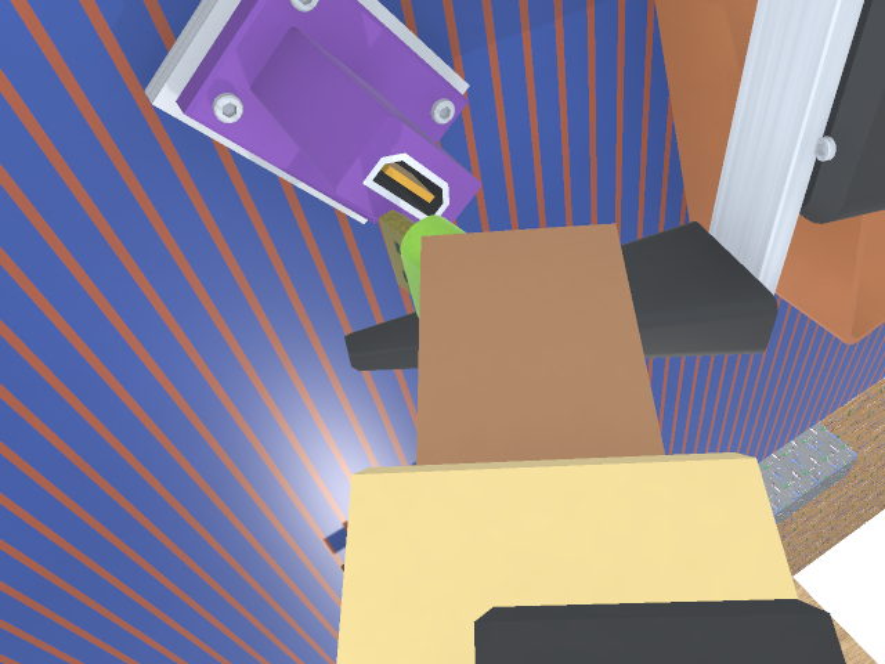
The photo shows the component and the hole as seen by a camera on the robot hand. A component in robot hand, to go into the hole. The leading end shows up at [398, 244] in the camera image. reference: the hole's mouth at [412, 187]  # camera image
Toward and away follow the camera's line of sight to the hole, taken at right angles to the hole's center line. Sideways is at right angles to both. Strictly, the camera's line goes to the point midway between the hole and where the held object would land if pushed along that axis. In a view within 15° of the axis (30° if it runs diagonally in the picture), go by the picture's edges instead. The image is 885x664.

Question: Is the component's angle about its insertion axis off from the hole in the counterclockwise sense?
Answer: No.

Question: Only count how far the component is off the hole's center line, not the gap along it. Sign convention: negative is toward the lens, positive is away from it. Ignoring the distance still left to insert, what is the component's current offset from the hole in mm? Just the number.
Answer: 5.0

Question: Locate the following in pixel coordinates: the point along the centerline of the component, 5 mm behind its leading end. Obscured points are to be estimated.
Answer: [416, 258]

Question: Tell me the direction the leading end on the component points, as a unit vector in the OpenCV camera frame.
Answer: [-0.58, -0.50, 0.64]

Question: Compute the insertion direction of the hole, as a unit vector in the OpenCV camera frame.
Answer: [-0.49, -0.60, 0.63]

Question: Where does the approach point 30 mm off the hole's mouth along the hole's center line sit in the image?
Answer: [518, 294]

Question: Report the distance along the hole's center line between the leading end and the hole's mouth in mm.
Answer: 2.1 mm

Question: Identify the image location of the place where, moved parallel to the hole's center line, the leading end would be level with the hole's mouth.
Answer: [393, 238]
